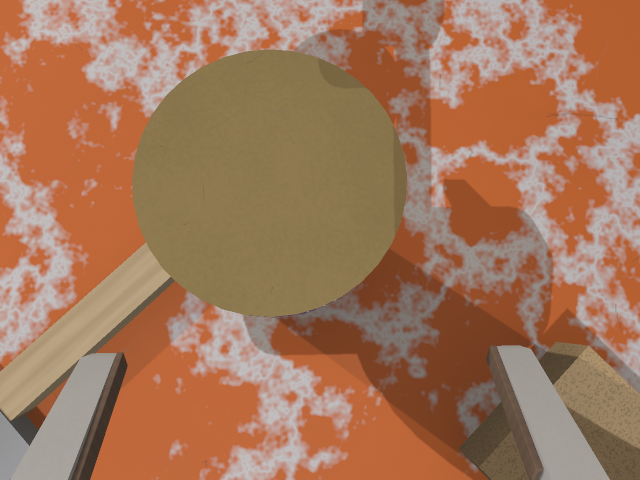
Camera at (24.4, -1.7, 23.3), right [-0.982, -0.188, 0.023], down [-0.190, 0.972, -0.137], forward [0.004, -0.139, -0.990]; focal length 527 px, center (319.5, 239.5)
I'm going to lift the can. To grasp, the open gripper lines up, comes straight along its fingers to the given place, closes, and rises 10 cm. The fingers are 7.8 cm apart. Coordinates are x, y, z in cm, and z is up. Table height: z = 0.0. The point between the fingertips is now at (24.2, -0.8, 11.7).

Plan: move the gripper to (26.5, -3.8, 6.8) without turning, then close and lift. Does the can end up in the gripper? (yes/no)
yes

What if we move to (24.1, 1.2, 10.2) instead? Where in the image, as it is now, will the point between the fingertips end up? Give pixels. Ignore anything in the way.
(297, 435)

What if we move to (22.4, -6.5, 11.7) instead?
(434, 122)
